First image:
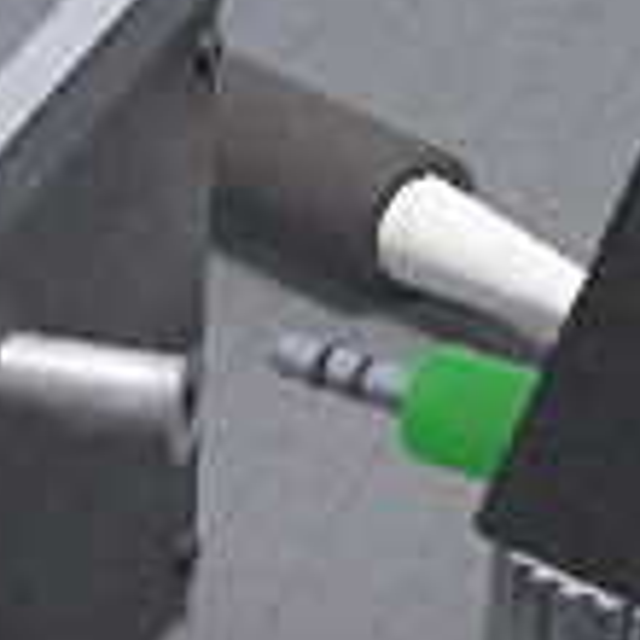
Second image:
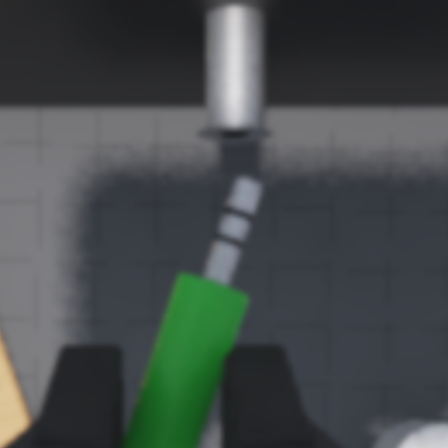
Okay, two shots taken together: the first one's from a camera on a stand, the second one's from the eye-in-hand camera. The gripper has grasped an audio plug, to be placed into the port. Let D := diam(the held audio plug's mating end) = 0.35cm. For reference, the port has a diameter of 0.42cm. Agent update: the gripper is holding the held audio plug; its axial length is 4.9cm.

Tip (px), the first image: (279, 353)
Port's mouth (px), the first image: (188, 405)
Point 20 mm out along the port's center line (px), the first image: (436, 442)
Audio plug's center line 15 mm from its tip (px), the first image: (442, 405)
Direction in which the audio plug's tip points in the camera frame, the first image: [-0.81, -0.27, 0.53]
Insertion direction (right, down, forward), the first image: [-0.95, -0.14, 0.27]
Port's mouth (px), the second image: (234, 133)
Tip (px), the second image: (250, 179)
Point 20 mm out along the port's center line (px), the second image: (234, 289)
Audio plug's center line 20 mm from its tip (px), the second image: (198, 331)
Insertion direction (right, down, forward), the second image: [0.00, -1.00, -0.02]
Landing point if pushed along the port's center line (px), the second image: (250, 125)
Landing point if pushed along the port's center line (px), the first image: (196, 340)
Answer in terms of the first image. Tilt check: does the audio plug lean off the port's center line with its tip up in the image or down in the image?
Up
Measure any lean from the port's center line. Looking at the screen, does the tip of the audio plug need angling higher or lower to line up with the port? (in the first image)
Lower
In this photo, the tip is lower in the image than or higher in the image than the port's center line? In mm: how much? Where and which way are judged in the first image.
5 mm higher
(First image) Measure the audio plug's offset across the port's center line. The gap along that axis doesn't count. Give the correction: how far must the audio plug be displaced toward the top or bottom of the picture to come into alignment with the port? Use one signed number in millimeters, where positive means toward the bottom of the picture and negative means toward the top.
+5 mm
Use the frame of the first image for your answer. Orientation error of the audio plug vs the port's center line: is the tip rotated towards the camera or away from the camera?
Away
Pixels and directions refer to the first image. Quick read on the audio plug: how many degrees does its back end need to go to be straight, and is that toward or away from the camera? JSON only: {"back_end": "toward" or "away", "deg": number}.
{"back_end": "away", "deg": 17}
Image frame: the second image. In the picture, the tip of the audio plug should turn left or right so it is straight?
left
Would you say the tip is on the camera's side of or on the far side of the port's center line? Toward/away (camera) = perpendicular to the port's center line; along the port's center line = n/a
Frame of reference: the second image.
Camera's side
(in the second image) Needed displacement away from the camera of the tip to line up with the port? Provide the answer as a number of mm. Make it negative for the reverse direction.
+5
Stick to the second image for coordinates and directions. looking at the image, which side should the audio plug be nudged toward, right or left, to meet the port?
left
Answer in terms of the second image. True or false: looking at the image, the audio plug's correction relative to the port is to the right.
False
